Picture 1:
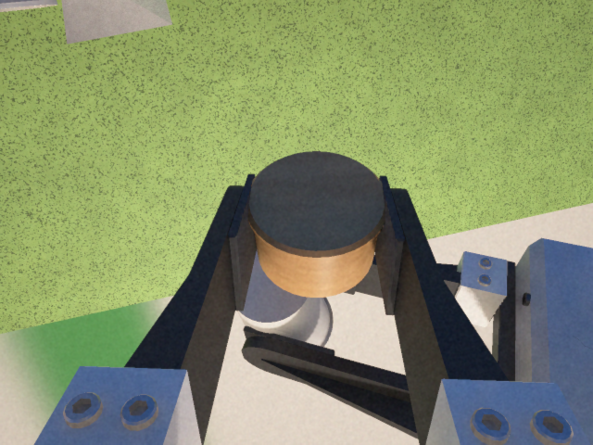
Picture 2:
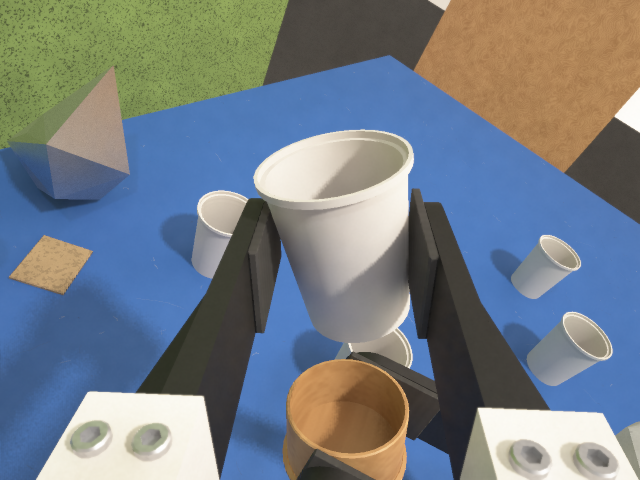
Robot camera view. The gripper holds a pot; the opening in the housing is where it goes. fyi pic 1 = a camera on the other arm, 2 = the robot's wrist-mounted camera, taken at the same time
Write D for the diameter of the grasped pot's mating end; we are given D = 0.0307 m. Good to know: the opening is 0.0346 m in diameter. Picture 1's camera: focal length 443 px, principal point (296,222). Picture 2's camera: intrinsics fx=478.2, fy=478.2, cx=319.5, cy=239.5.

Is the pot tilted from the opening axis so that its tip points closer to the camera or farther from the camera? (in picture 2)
farther

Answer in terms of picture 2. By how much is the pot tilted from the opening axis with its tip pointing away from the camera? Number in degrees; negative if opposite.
4.1

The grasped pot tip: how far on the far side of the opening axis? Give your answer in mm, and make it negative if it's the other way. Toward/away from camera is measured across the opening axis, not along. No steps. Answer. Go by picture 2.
16.4

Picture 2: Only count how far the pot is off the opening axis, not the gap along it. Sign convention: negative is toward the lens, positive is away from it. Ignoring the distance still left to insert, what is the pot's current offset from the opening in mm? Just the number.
16.4

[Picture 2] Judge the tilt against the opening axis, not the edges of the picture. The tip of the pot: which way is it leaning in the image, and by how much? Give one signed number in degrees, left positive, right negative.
-11.1°

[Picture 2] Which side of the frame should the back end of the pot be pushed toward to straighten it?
Right
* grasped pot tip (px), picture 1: (270,281)
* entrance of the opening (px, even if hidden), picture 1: (315,247)
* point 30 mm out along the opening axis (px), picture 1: (314,295)
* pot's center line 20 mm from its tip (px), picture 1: (279,300)
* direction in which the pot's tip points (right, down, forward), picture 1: [-0.13, -0.49, -0.86]
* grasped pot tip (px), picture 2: (358,306)
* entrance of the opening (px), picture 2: (347,402)
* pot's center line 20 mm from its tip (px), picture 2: (349,253)
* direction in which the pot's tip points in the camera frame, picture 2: [0.18, 0.82, 0.54]
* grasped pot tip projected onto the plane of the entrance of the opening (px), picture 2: (354,363)
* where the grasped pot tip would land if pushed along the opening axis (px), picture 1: (265,241)
